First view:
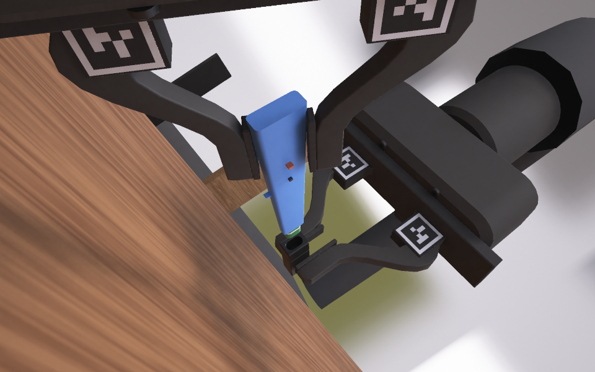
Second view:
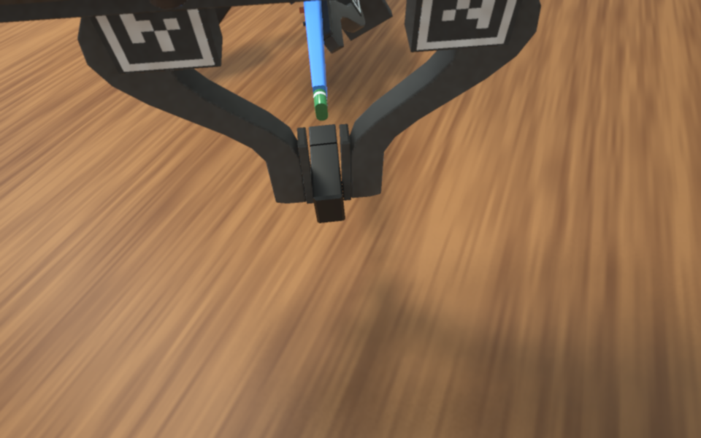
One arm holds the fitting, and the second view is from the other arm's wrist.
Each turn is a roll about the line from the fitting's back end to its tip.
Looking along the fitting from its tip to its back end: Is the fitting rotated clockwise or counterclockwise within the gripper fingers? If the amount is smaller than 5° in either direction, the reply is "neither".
clockwise

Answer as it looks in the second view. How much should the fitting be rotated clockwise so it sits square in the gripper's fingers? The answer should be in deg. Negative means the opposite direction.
-28

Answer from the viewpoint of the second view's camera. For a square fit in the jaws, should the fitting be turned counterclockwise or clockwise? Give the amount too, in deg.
counterclockwise, 28°

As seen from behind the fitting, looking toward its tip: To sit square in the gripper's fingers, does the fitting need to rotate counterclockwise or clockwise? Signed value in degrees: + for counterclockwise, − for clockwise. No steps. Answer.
-28

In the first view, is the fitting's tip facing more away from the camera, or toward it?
away
